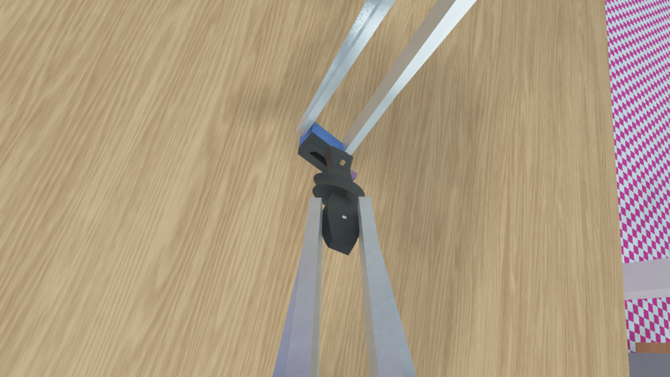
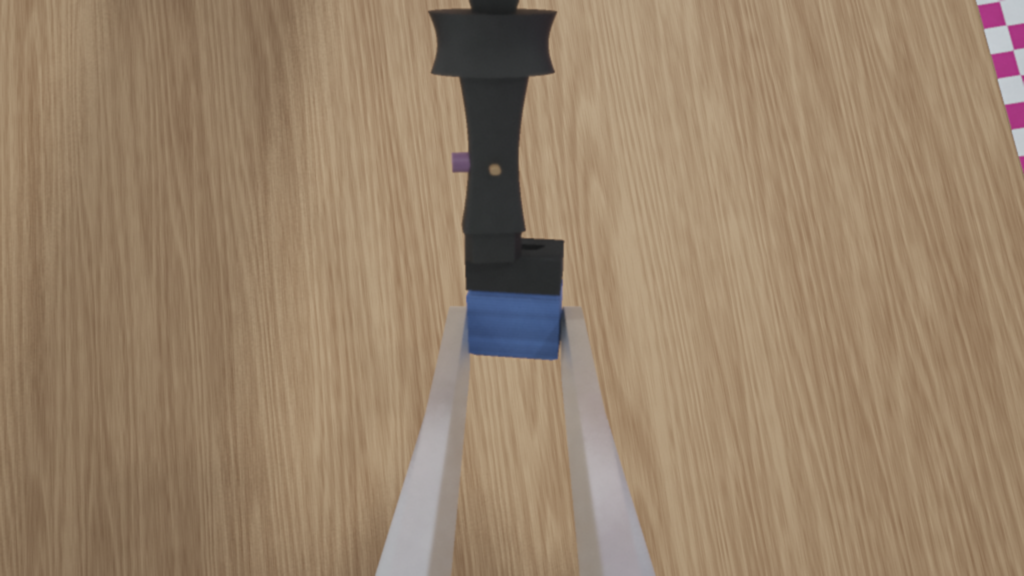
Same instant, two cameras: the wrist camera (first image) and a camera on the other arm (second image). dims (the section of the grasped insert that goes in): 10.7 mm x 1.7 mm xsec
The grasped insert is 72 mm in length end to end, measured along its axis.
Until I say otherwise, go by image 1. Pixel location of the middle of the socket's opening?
(321,159)
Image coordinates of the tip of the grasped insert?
(338,150)
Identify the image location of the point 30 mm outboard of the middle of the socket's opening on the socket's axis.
(320,191)
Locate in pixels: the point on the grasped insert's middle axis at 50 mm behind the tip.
(339,209)
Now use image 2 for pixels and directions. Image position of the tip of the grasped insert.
(493,260)
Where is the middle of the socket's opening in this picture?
(515,246)
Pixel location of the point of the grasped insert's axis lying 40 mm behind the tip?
(493,36)
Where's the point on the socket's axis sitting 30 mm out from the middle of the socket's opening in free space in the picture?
(515,92)
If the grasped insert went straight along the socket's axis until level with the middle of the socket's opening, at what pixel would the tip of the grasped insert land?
(493,263)
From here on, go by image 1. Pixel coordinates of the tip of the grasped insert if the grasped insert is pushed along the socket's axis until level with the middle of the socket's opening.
(338,150)
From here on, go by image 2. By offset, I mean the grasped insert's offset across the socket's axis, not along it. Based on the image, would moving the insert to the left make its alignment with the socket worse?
Yes
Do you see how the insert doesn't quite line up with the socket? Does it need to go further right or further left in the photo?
It needs to go further right.
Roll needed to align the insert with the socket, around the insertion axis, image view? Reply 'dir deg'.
cw 14.0
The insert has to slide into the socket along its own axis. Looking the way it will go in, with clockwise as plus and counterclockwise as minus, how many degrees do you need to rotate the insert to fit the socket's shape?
+14.0°
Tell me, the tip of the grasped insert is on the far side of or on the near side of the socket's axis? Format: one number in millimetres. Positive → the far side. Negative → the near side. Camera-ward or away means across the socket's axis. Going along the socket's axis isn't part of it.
-7.5
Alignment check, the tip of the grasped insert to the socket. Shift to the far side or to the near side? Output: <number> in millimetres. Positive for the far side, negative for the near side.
+7.5
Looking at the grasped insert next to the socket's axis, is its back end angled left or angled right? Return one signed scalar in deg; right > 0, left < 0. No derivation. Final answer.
+0.9
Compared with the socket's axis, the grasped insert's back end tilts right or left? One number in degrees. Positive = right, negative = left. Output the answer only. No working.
+0.9
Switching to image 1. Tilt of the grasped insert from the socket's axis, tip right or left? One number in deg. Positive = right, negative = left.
+0.7
